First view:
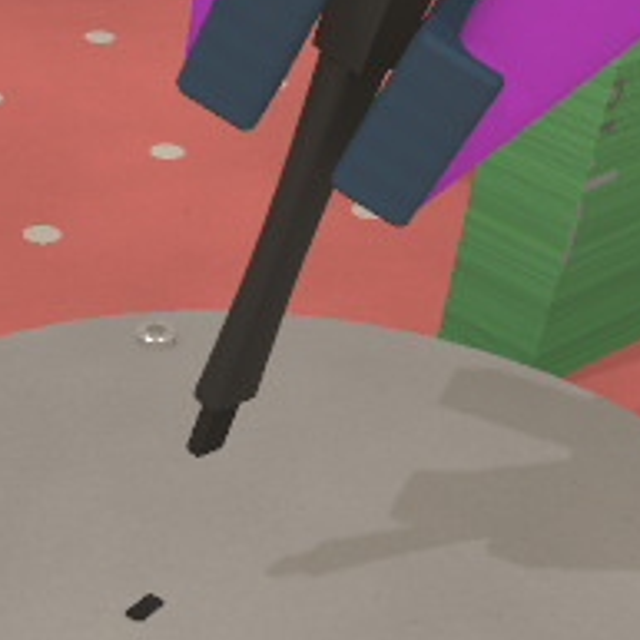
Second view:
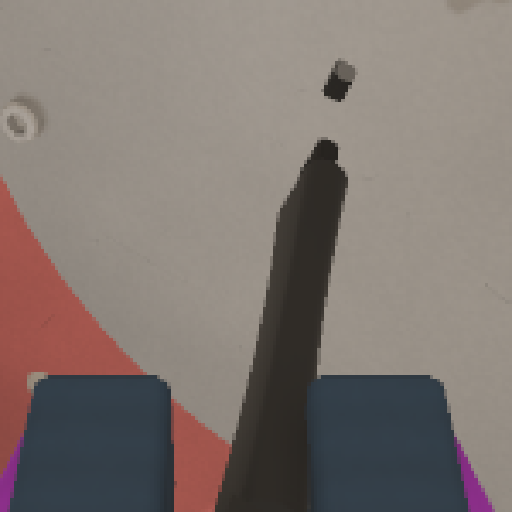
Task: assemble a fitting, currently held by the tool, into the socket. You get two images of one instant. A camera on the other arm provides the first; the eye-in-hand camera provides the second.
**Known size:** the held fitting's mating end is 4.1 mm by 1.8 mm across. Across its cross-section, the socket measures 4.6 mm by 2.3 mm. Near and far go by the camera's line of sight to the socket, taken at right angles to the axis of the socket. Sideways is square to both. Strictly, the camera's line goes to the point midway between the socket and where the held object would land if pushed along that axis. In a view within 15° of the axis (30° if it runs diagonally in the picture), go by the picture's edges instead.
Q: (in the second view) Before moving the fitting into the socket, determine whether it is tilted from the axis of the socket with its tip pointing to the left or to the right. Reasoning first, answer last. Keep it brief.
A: Tip at (319, 158)
30 mm back along its center line: (269, 447)
If it were straight, that would be at (151, 443)
The difference has a component of 101.7 px to the right
At about 19.07 px/mm, that's 101.7 / 19.07 = 5.3 mm
Its rear end leans asin(5.3 / 30) = 10° that way, so its tip points to the left
Final answer: left
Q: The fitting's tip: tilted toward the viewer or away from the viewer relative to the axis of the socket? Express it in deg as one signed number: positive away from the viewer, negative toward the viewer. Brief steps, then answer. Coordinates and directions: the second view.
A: Tip at (319, 158)
30 mm back along its center line: (269, 447)
If it were straight, that would be at (151, 443)
The difference has a component of 56.0 px toward the viewer
At about 12.62 px/mm, that's 56.0 / 12.62 = 4.4 mm
Its rear end leans asin(4.4 / 30) = 8° that way, so its tip points away from the viewer
Final answer: 8
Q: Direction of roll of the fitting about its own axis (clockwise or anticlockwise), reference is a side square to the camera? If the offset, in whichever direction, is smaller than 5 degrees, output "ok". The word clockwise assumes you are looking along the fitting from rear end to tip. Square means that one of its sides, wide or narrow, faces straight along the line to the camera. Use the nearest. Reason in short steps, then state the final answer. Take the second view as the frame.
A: Across its tip, its midline runs from (310, 153) to (329, 164)
Square to the camera, that would run from (309, 156) to (330, 161)
So it's rolled about 19° clockwise
Final answer: clockwise
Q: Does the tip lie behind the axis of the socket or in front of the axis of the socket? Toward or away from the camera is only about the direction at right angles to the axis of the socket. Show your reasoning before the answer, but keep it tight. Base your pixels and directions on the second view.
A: The second view: tip at (319, 158), socket at (339, 81)
The first view: tip at (204, 447), socket at (144, 608)
Let g be the gap along the axis, d the offset away from the second view's camera, and s the offset to the right in the second view
s ≈ 2.1 mm
In the second view it looks 6.1 mm out along the axis: 0.54 g + 0.84 d - 0.02 s = 6.1
In the first view it looks 15.3 mm out along the axis: 0.77 g - 0.49 d - 0.41 s = 15.3
Solving: g = 18.2 mm, d = -4.4 mm
Final answer: in front
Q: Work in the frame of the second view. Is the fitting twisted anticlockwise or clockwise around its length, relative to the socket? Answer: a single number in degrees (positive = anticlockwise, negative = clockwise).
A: -5
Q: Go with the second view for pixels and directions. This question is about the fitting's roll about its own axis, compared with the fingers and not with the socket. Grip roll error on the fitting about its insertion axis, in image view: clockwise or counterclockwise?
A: clockwise
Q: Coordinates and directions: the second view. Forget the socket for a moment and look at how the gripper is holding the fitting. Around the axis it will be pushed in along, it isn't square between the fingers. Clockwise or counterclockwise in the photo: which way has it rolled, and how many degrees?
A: clockwise, 27 degrees
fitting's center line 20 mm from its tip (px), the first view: (279, 255)
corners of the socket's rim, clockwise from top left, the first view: (121, 614), (149, 592), (167, 601), (139, 624)
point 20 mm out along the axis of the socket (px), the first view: (157, 440)
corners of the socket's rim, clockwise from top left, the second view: (337, 57), (358, 69), (341, 104), (321, 93)
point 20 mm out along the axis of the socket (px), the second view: (268, 192)
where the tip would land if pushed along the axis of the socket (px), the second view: (377, 60)
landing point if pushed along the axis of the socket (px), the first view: (188, 598)
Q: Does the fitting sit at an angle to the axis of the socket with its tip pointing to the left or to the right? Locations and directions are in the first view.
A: left
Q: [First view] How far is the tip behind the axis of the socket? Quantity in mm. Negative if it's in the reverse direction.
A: 2.1
